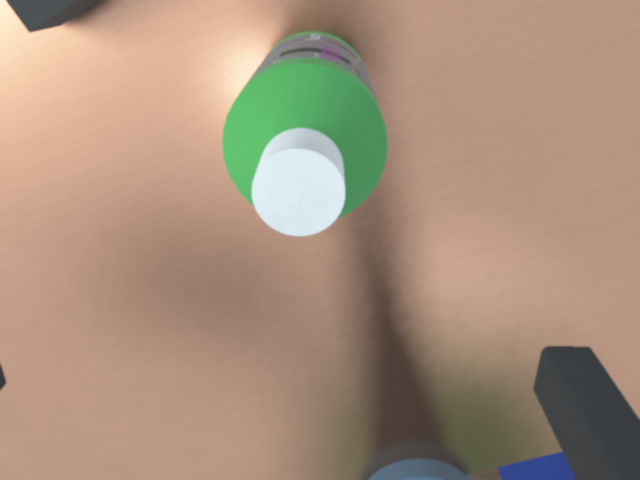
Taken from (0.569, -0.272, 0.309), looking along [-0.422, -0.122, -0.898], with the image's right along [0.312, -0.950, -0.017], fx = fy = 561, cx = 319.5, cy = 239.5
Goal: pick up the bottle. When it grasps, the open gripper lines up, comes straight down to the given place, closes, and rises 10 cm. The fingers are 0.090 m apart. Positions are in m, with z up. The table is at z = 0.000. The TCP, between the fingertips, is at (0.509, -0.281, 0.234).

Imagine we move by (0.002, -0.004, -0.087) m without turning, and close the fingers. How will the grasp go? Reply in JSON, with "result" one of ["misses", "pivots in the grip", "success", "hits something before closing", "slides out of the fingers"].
{"result": "success"}

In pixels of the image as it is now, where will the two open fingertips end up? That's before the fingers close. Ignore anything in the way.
(163, 180) and (456, 183)

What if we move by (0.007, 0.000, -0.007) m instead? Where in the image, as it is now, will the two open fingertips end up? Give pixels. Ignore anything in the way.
(27, 306) and (539, 312)
